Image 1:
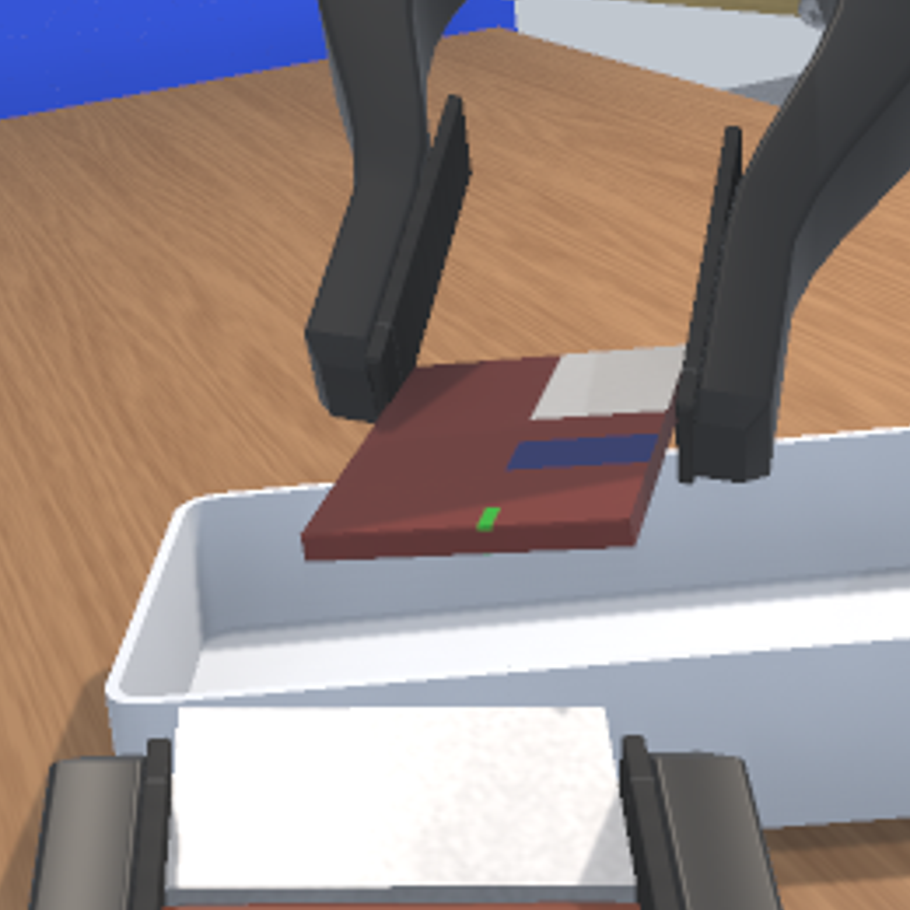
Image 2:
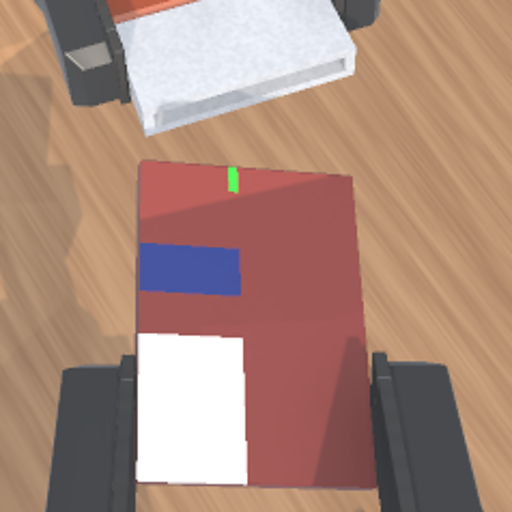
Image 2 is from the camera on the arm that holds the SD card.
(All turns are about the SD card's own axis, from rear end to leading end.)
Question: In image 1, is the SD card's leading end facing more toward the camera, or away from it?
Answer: toward
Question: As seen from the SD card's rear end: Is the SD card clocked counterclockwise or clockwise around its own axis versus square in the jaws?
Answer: clockwise
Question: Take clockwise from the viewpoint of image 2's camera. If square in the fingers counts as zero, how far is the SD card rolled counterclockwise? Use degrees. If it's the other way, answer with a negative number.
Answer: -13.5
